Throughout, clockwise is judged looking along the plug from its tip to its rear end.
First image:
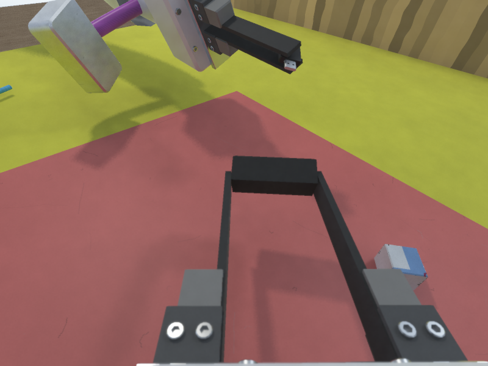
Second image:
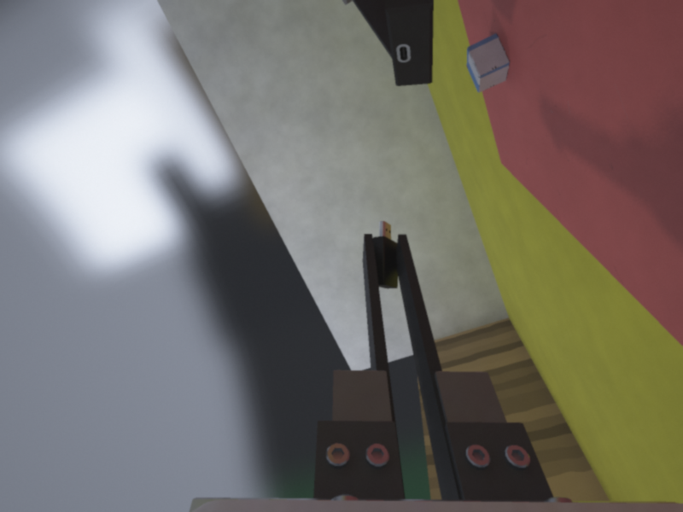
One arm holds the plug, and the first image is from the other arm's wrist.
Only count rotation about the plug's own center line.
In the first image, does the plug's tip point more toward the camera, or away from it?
toward
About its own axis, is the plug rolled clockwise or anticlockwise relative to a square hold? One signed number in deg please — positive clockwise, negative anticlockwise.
29
